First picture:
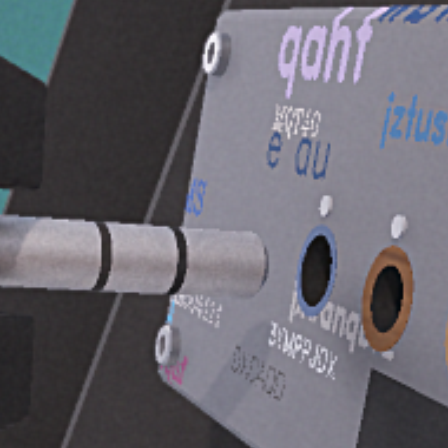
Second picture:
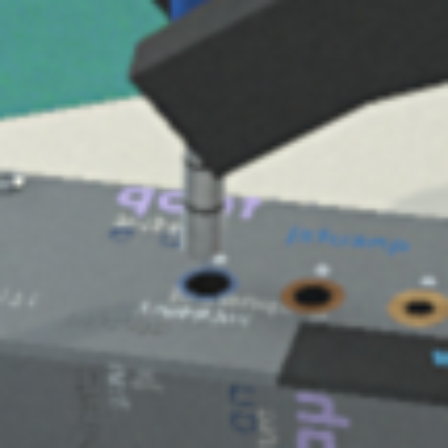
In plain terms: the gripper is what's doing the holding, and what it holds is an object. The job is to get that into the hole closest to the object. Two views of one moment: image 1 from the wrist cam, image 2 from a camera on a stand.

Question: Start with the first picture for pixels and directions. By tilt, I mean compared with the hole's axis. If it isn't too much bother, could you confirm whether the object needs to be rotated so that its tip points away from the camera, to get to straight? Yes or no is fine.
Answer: No
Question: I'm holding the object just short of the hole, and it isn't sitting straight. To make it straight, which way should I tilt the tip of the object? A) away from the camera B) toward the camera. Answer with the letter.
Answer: B
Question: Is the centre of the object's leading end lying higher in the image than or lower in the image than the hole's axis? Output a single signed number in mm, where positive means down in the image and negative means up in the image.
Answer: +0.3
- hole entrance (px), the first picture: (316, 270)
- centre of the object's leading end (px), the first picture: (258, 266)
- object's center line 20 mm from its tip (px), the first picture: (64, 254)
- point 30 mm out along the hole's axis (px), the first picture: (18, 231)
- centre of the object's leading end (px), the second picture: (202, 251)
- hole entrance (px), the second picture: (207, 284)
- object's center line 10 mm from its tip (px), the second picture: (204, 195)
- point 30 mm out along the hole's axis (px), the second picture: (198, 107)
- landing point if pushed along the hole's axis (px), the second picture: (203, 285)
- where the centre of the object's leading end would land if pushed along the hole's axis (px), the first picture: (313, 273)
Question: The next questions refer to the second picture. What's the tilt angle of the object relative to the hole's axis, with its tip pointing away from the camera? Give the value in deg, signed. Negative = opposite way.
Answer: +4
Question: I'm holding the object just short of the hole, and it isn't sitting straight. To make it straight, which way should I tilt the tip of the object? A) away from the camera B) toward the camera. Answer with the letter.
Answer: B
